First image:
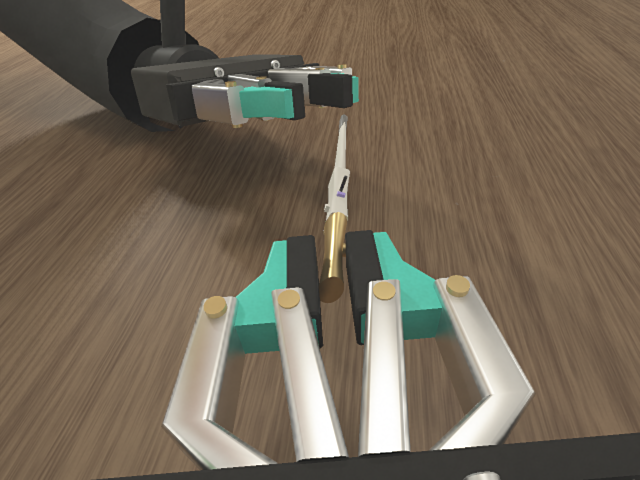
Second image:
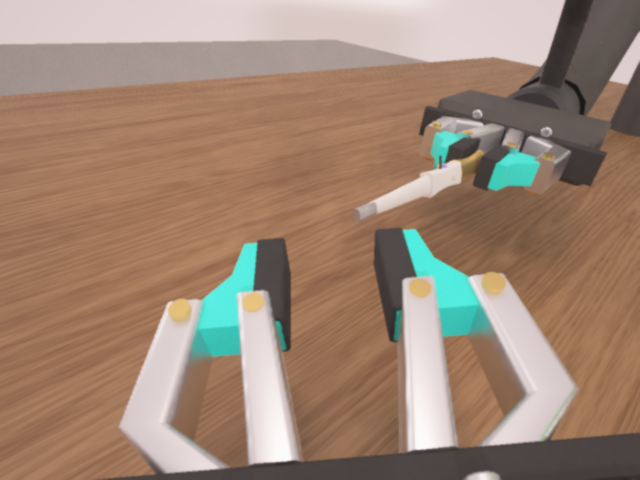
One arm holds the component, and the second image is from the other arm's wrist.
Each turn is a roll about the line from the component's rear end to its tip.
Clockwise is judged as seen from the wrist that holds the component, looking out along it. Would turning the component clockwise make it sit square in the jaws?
No

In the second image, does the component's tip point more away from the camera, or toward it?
Toward

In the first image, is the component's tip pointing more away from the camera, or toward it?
Away
